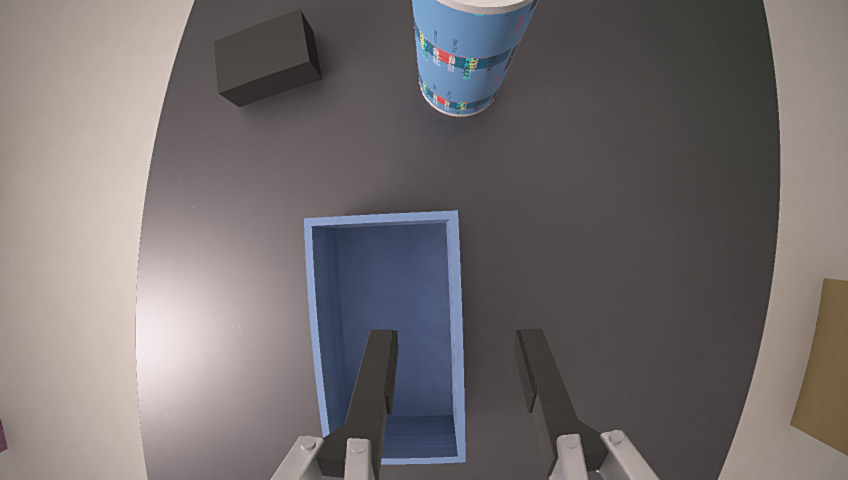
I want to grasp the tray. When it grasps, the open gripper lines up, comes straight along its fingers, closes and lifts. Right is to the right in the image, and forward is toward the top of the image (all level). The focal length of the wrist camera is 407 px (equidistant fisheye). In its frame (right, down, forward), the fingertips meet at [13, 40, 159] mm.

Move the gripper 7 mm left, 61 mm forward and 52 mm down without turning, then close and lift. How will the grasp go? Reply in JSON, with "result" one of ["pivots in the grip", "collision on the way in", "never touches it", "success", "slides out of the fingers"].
{"result": "collision on the way in"}
